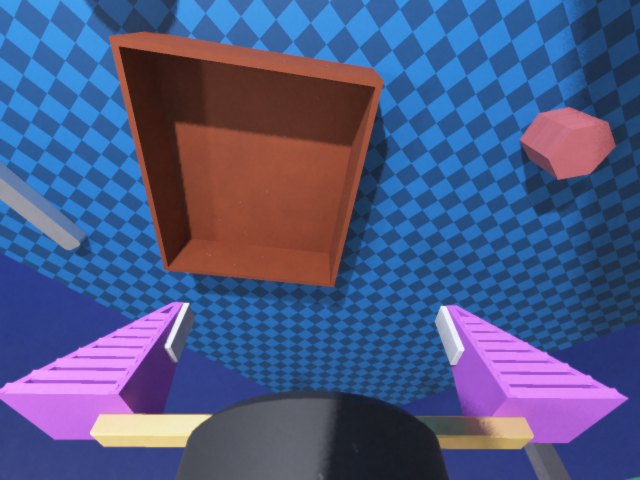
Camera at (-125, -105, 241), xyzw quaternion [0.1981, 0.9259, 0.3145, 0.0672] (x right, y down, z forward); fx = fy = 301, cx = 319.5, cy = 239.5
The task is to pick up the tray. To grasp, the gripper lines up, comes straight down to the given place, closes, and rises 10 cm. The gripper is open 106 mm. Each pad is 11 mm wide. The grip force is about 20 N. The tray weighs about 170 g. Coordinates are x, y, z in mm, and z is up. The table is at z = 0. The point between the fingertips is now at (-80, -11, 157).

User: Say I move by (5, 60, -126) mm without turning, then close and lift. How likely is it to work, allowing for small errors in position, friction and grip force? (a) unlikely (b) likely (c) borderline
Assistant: b

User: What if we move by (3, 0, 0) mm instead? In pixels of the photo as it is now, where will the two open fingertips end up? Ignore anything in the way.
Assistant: (186, 312) and (430, 315)

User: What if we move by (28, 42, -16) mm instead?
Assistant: (208, 345) and (393, 347)

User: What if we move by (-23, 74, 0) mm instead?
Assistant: (312, 379) and (504, 381)
